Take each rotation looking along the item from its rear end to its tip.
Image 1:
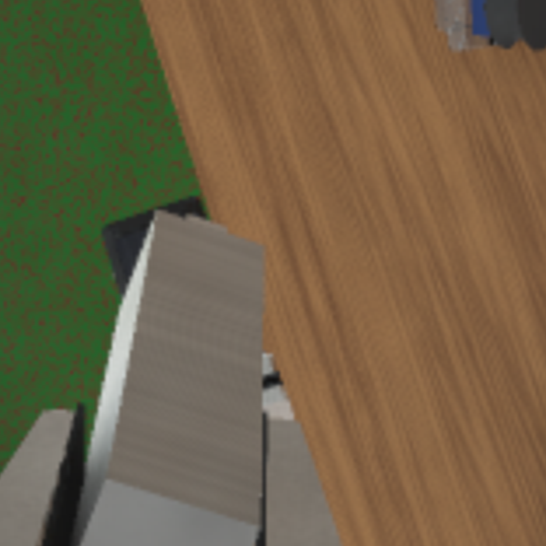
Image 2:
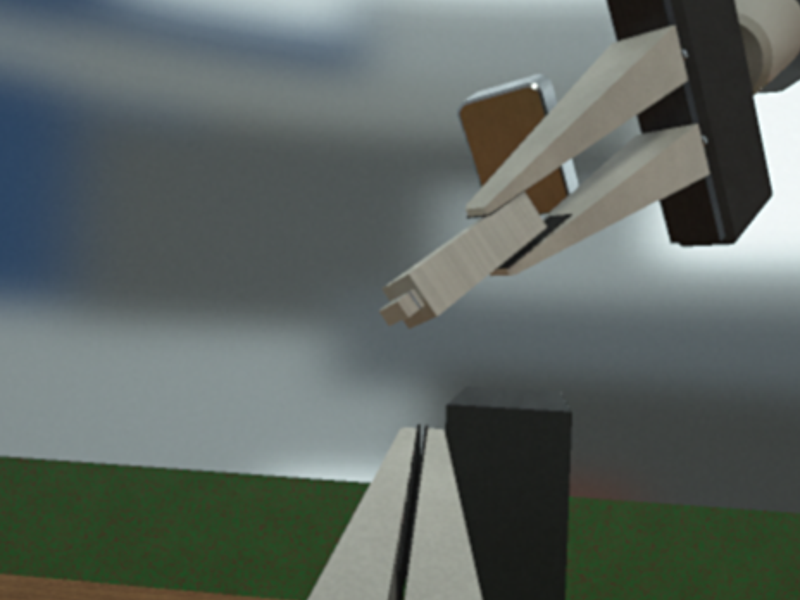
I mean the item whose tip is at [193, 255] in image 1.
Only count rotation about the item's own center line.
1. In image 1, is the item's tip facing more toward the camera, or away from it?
Away

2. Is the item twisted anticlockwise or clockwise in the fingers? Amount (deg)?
Clockwise, 18°
